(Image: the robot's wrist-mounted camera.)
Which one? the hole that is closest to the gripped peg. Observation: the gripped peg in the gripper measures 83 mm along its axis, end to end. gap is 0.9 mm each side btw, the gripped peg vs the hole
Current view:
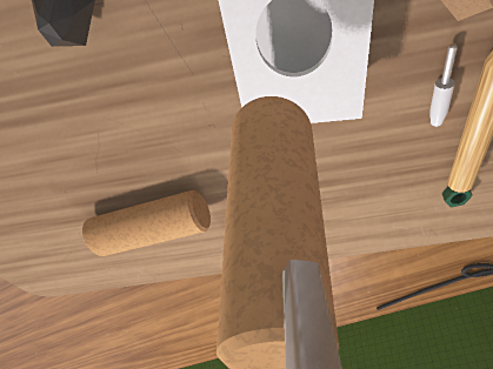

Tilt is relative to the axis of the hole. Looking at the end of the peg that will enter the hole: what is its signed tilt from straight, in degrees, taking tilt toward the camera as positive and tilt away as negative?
-2.0°

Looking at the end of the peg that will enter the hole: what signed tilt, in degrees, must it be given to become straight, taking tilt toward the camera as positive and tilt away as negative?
2.0°

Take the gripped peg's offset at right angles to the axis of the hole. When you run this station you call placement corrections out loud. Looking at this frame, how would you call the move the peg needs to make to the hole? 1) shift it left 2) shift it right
2

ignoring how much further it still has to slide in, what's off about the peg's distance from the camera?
it's too far

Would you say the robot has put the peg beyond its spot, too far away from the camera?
Yes

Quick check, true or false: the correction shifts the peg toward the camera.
True
